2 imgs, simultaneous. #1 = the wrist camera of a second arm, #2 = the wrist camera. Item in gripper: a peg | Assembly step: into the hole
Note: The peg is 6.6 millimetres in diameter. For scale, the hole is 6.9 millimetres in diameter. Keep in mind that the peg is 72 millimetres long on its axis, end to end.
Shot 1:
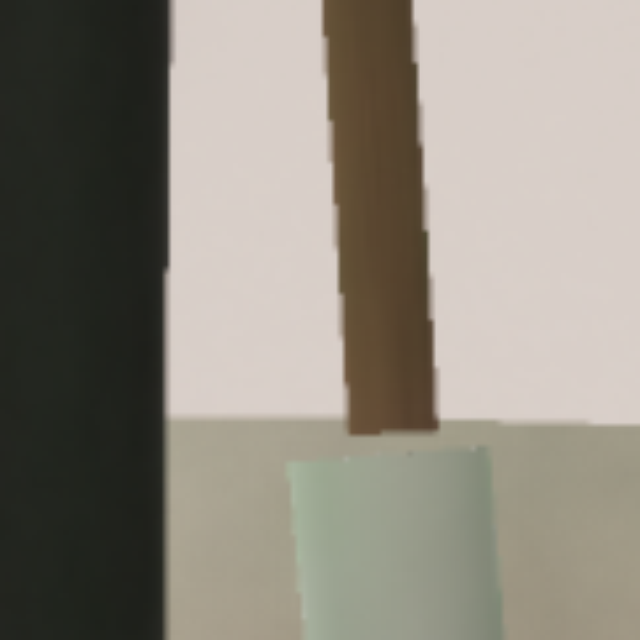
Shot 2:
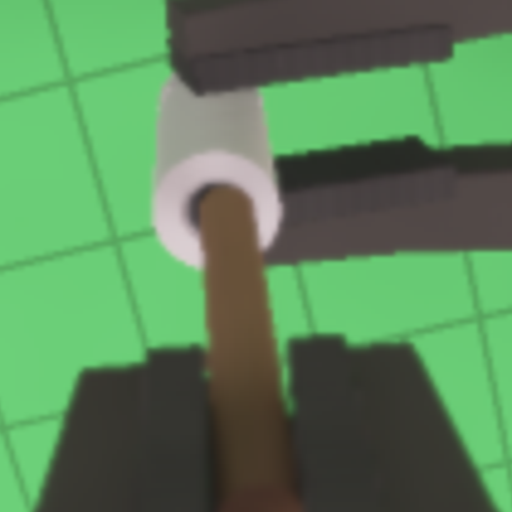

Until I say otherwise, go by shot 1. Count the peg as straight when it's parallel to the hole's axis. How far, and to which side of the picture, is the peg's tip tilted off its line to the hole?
2° to the left
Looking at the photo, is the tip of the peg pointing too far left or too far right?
It's pointing too far left.
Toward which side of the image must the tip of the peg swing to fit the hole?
Right
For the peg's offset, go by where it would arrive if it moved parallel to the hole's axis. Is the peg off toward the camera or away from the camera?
toward the camera
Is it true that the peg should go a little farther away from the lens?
Yes
